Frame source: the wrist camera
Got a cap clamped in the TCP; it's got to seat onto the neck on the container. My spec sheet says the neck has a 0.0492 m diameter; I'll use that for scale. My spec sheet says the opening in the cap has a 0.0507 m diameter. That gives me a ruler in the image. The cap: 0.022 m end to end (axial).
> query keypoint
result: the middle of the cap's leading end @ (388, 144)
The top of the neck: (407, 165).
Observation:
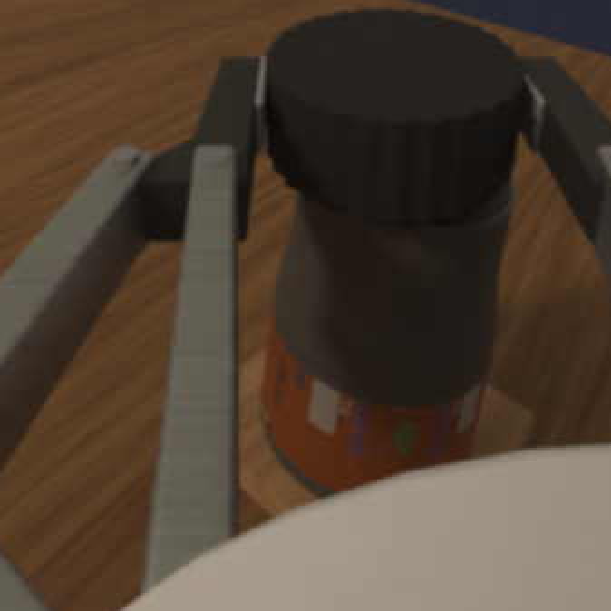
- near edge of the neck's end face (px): (399, 221)
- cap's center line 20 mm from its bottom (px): (392, 64)
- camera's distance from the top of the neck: 17.2 cm
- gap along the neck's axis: 6 mm
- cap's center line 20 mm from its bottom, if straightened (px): (401, 61)
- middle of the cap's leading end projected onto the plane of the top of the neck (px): (384, 166)

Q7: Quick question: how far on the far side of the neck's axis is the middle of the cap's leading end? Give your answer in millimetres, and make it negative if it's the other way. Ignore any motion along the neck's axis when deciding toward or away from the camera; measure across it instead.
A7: -3

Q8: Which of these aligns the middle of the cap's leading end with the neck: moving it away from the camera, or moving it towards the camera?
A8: away

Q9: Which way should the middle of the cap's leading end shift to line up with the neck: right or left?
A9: right

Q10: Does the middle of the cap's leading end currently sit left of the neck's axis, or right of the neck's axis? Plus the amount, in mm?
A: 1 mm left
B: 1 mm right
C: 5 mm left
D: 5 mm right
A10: C

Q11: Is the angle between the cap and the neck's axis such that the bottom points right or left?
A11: right

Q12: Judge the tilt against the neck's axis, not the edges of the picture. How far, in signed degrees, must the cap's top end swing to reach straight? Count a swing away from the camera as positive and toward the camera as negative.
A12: +6.2°

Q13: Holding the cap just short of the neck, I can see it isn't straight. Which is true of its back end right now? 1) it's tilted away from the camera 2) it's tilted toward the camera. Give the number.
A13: 2
